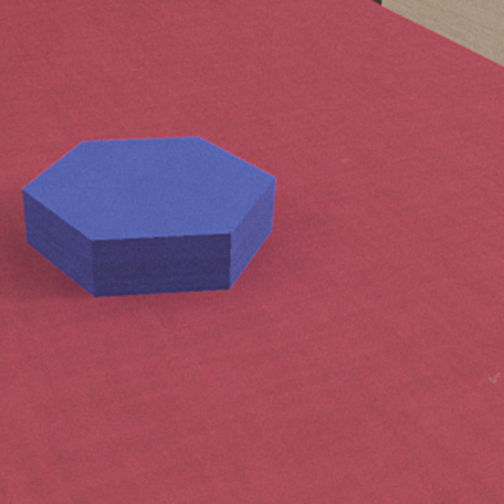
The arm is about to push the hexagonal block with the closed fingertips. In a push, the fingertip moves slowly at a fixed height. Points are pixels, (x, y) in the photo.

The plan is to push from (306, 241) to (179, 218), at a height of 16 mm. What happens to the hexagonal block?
It slides, and turns clockwise by about 15° (seen from above).

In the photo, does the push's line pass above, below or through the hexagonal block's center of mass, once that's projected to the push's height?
Below it

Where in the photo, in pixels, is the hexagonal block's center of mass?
(150, 210)

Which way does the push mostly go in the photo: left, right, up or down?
left
